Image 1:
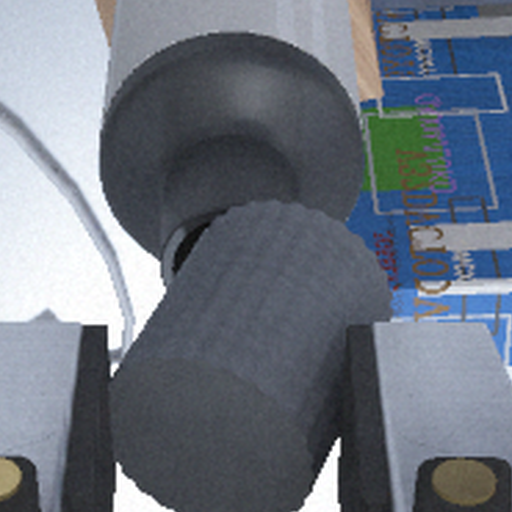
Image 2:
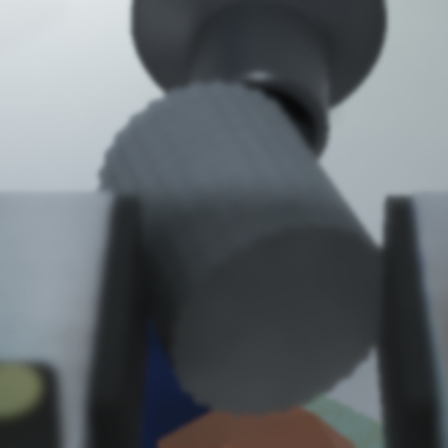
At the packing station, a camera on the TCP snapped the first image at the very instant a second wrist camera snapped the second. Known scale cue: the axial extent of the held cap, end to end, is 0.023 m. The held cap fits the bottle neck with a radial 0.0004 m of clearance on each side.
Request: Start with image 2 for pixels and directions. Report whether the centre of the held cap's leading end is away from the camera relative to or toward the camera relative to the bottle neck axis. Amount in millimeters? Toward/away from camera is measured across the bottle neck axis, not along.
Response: Away, 1.1 mm
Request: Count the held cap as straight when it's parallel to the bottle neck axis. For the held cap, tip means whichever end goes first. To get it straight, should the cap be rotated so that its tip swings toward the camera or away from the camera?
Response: Toward the camera
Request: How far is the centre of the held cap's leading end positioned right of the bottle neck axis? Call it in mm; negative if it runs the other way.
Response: -5.7
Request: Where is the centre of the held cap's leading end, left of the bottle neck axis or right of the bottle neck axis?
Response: Left
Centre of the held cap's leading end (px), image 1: [292, 288]
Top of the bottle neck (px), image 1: [231, 268]
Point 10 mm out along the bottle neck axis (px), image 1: [231, 329]
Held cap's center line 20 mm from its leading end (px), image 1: [215, 426]
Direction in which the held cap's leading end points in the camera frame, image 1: [0.36, -0.68, 0.64]
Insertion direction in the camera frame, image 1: [0.01, -0.67, 0.74]
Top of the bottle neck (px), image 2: [258, 133]
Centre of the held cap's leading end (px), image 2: [197, 171]
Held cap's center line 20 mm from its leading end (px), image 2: [273, 302]
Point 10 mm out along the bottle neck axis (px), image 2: [258, 201]
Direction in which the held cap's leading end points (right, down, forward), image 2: [-0.35, -0.48, 0.81]
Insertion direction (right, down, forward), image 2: [0.00, -0.57, 0.82]
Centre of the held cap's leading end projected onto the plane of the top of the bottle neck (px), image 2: [199, 140]
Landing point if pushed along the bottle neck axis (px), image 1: [291, 260]
